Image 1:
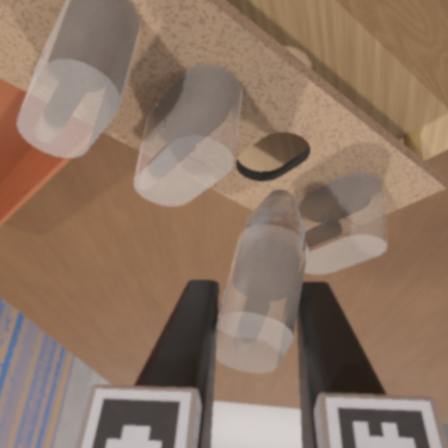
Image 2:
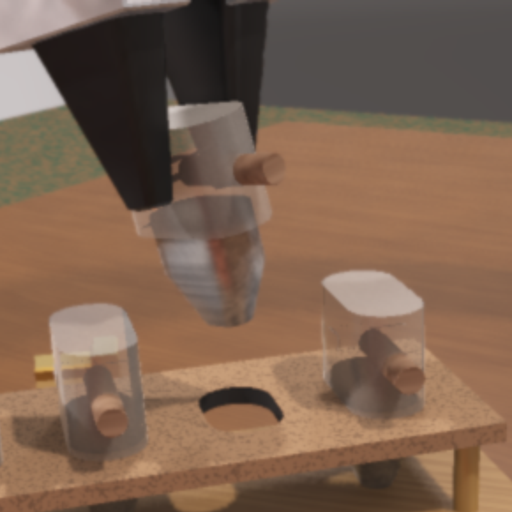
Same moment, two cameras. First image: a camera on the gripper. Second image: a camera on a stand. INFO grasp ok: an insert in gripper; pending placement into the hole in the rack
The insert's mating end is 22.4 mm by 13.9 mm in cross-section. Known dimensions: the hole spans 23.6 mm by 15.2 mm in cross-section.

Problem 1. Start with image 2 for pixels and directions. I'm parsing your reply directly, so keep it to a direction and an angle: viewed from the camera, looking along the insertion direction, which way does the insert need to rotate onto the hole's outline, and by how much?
clockwise 33°
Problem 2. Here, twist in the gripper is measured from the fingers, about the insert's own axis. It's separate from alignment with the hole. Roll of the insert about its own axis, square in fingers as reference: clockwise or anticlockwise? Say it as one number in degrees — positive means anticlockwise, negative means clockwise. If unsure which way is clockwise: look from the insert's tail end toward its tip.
-9
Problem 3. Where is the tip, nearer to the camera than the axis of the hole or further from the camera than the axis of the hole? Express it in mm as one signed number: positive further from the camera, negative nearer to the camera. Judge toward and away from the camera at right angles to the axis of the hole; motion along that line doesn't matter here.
4
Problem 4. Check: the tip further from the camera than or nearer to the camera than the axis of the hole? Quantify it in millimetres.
Further, 4 mm
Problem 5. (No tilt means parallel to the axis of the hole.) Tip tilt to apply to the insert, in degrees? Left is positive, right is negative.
+11°
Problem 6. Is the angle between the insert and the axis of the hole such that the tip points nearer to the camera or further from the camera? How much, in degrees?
Further, 1 degree
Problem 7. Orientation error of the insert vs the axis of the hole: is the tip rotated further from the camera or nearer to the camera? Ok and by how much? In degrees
Further, 1 degree
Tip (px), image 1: (279, 204)
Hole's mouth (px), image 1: (271, 158)
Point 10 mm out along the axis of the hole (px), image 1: (270, 187)
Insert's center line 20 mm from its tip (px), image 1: (266, 266)
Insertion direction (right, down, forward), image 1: [0.10, -0.89, 0.44]
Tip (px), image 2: (229, 319)
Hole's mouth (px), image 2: (240, 408)
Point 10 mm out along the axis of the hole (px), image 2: (237, 361)
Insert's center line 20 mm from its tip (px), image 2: (203, 222)
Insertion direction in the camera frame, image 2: [0.07, 0.91, 0.40]
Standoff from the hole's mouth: 17 mm
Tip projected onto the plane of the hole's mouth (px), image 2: (234, 401)
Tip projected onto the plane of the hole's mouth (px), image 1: (281, 151)
